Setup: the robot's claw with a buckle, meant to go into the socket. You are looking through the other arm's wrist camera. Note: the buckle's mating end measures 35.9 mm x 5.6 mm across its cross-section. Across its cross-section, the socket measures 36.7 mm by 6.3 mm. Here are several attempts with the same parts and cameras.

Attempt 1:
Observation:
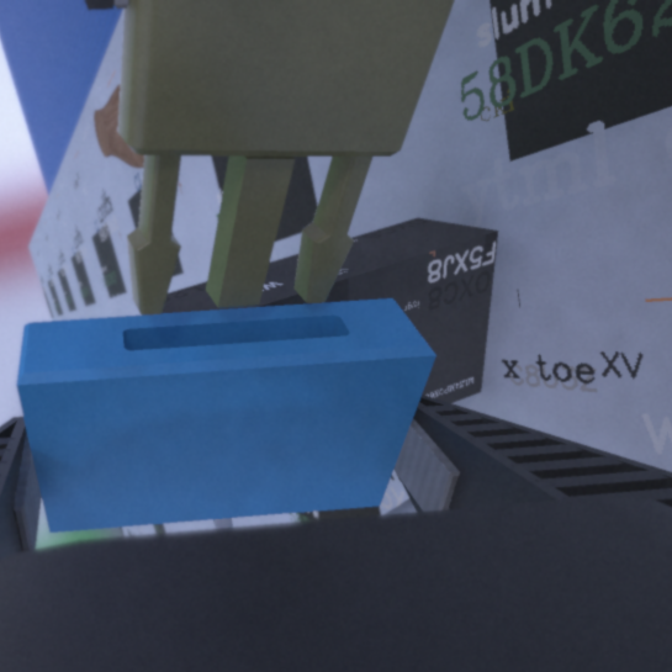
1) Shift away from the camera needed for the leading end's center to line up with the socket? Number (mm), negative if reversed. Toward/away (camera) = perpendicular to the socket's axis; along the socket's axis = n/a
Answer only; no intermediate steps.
-3.4
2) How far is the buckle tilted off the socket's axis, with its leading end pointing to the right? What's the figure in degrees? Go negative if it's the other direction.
-7
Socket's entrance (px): (235, 332)

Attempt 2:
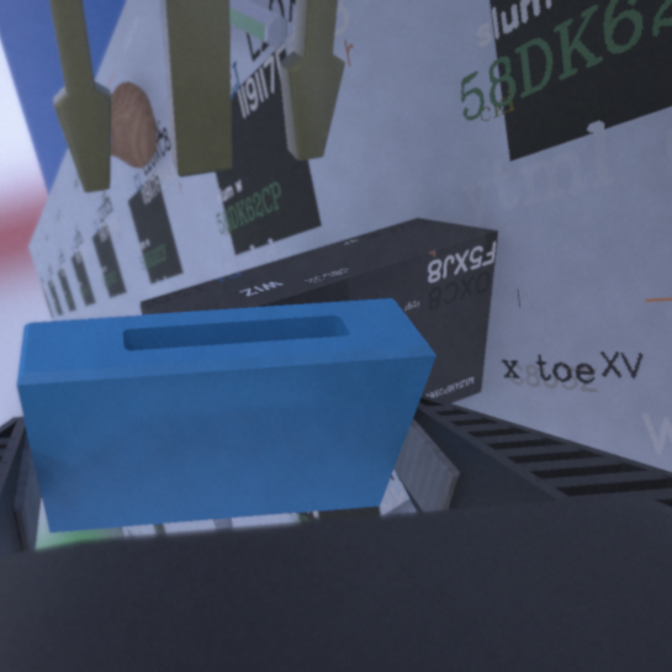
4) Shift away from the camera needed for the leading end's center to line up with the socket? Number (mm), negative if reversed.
-0.6
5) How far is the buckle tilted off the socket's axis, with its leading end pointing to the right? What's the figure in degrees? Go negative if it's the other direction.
5
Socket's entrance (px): (235, 332)

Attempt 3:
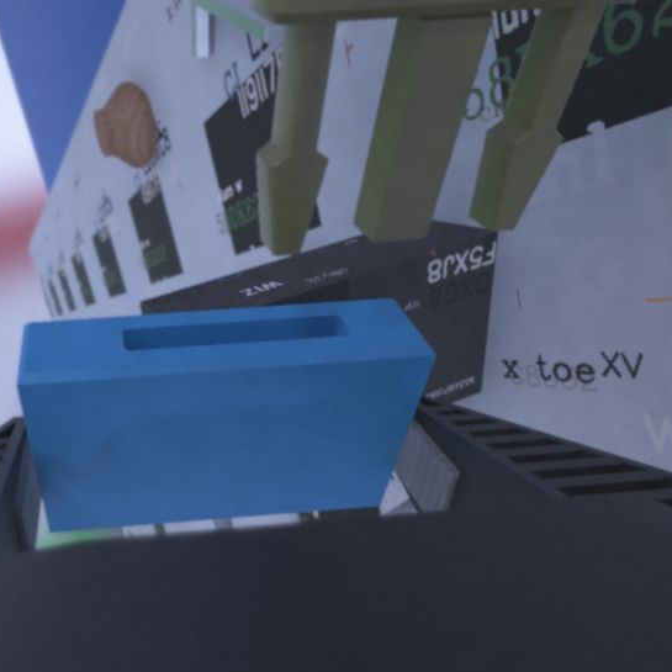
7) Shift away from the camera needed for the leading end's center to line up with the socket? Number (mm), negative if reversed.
4.8
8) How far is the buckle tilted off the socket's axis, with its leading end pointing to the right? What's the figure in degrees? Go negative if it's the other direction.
0
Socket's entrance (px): (235, 332)

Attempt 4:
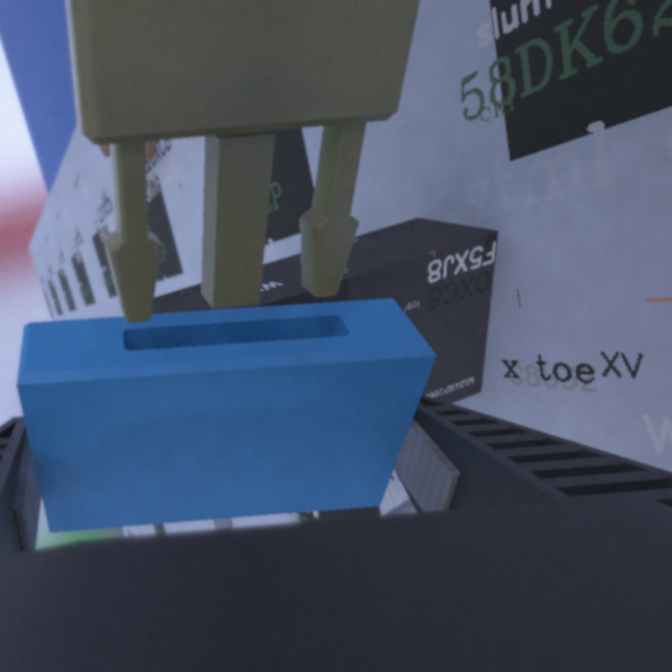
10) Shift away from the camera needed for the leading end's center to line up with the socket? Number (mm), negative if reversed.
4.2
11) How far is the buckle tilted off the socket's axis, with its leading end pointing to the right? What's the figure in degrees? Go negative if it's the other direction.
1
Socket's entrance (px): (235, 332)

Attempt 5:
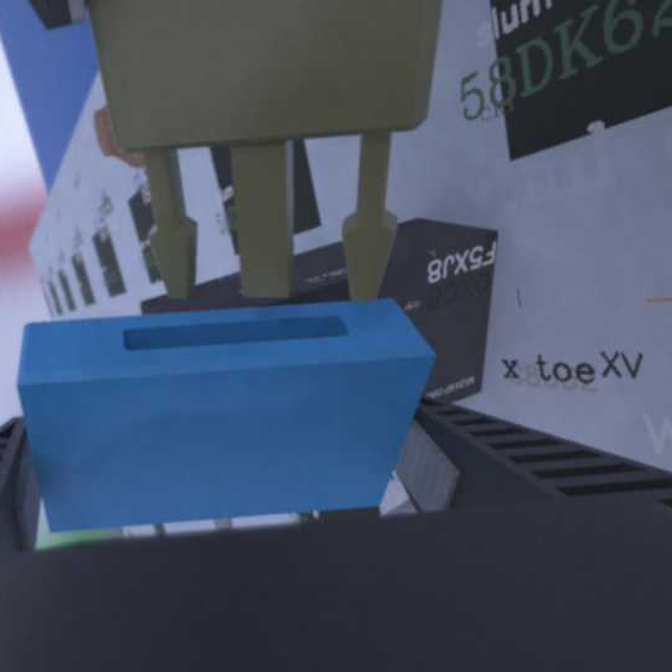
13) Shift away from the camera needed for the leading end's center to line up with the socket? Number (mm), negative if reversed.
-3.1
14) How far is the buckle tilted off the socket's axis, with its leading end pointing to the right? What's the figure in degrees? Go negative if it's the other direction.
9
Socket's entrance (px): (235, 332)

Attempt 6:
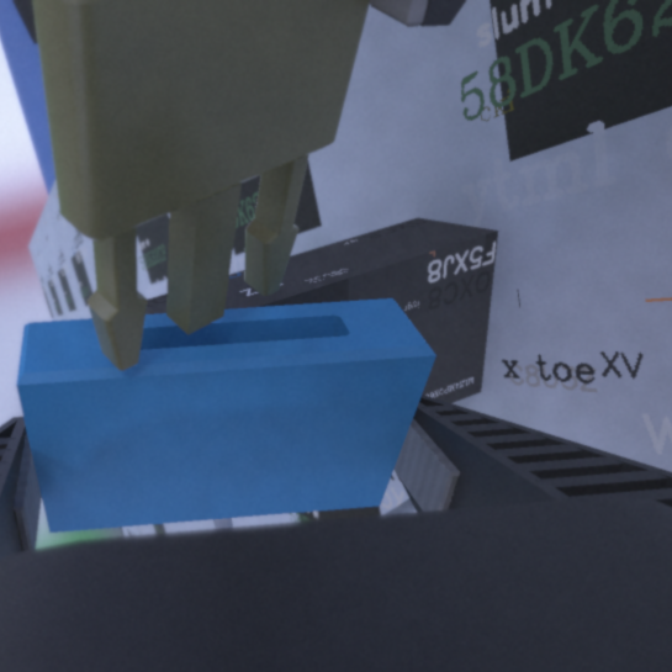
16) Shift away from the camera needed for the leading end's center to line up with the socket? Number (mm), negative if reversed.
1.3
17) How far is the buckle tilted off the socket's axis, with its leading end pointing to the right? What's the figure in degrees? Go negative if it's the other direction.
-3
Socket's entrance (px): (235, 332)

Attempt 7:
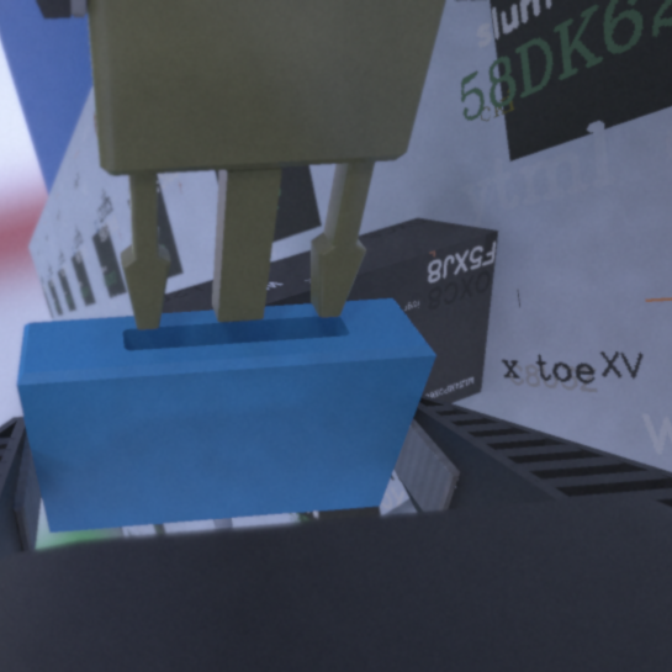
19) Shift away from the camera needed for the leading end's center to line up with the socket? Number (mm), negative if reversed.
0.0
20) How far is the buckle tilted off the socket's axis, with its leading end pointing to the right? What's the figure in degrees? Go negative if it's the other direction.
0
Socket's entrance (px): (235, 332)

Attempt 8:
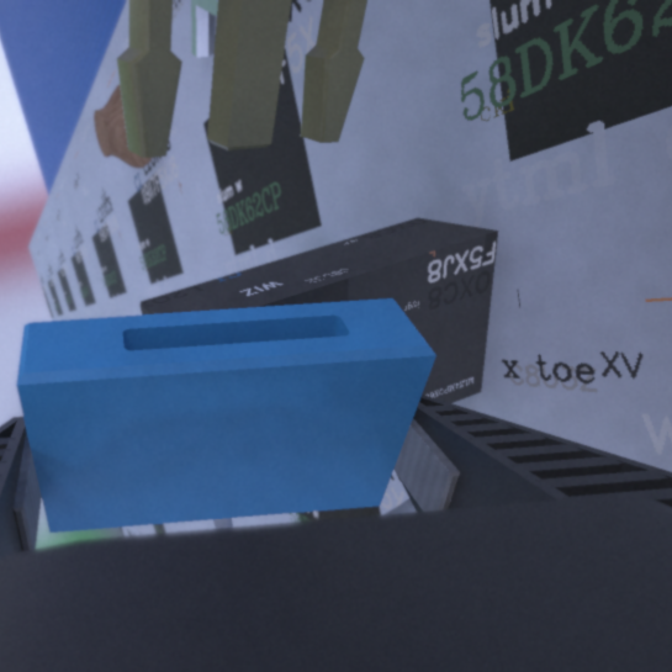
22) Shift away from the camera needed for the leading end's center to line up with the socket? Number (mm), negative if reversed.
-7.7
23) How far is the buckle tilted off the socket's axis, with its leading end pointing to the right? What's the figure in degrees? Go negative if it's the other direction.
-2
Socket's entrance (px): (235, 332)
